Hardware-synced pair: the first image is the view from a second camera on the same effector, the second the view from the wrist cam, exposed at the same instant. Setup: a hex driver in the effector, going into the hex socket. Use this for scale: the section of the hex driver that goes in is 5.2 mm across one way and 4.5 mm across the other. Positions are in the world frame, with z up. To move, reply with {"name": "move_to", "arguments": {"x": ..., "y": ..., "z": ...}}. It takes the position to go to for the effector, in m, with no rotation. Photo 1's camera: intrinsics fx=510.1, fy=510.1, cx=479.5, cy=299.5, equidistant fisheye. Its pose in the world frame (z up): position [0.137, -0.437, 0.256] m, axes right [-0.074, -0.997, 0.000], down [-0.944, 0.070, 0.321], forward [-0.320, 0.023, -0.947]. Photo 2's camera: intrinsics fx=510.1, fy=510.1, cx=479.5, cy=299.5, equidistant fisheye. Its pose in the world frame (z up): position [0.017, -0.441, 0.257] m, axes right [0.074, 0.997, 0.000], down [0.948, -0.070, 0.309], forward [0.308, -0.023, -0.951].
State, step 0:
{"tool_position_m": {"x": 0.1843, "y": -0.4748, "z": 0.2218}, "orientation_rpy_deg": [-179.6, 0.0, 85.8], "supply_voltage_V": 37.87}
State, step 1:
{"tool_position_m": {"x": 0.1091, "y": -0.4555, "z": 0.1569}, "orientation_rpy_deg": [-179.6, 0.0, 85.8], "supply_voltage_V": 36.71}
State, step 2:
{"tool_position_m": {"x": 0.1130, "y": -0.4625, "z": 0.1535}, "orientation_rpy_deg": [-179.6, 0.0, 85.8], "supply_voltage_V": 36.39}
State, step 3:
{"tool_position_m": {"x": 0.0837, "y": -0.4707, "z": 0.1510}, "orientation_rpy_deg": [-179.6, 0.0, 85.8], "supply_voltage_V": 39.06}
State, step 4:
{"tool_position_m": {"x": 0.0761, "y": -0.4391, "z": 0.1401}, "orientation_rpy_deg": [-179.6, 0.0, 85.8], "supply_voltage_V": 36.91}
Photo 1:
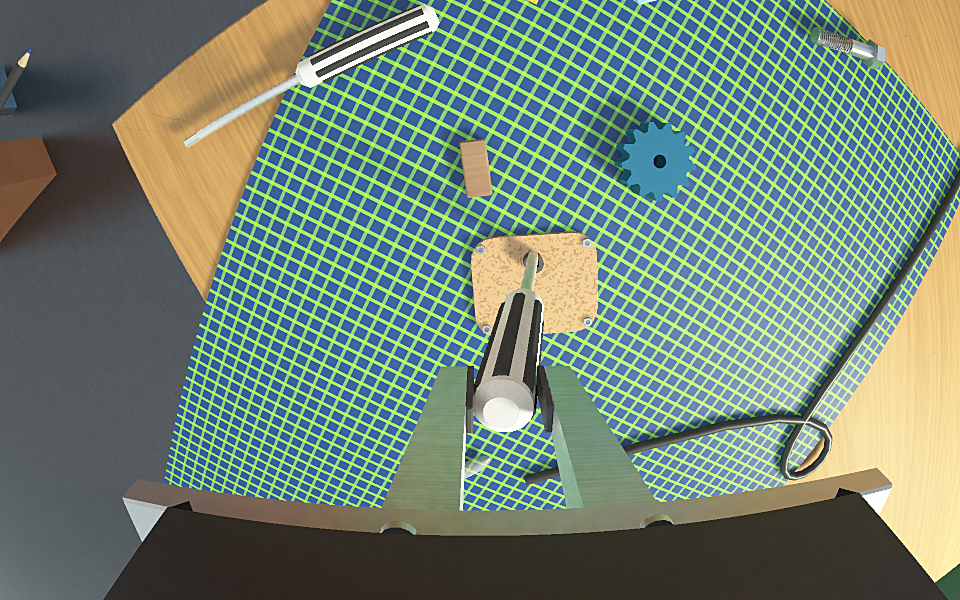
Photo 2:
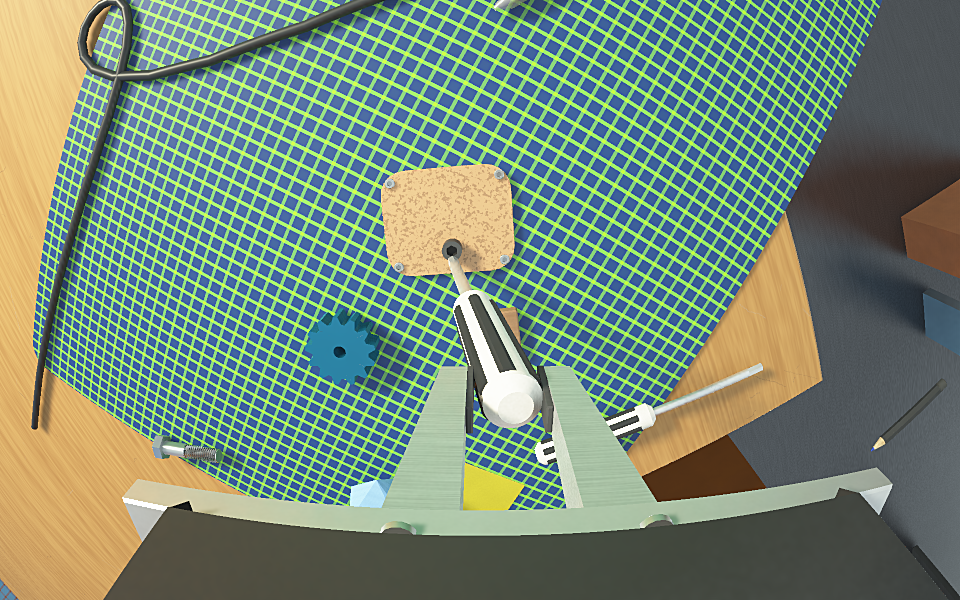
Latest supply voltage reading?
36.91 V
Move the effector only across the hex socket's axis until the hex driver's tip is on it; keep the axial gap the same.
{"name": "move_to", "arguments": {"x": 0.0714, "y": -0.4392, "z": 0.1401}}
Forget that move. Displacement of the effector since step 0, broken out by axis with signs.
{"x": -0.1082, "y": 0.0357, "z": -0.0817}
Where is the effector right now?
{"x": 0.0761, "y": -0.4391, "z": 0.1401}
